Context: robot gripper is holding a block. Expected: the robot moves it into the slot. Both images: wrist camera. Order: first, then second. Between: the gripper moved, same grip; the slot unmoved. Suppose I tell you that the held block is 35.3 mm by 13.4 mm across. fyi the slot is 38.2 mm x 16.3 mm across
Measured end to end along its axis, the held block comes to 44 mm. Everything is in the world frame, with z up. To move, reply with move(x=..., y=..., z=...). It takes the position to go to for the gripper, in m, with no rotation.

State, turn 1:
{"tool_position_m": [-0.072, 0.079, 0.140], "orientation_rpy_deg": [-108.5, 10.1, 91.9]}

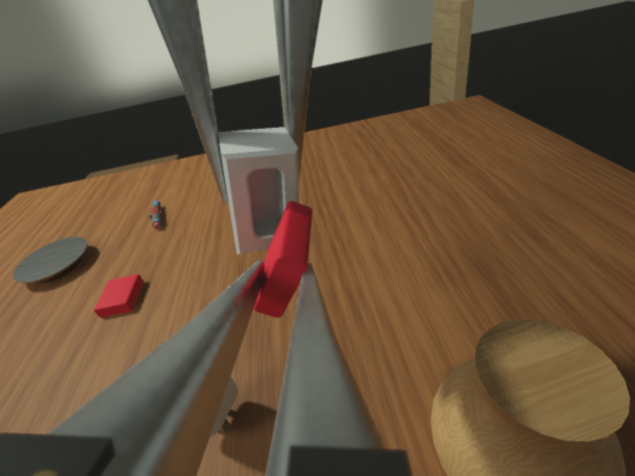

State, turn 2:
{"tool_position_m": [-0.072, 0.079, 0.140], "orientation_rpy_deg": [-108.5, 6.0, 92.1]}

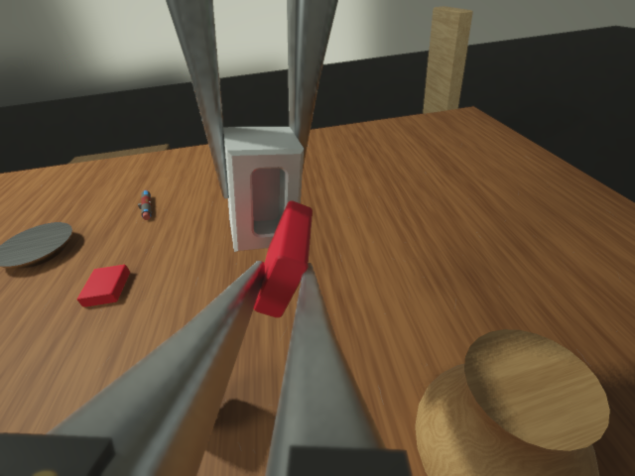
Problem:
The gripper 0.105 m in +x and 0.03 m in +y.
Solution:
move(x=0.033, y=0.109, z=0.140)
